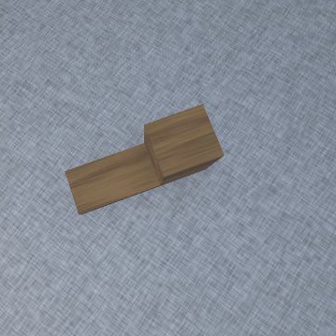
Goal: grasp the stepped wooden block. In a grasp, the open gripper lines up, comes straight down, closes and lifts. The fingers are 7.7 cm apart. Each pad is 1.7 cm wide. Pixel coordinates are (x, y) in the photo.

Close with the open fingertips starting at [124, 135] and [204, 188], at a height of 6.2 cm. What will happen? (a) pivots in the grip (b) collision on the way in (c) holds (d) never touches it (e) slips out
e
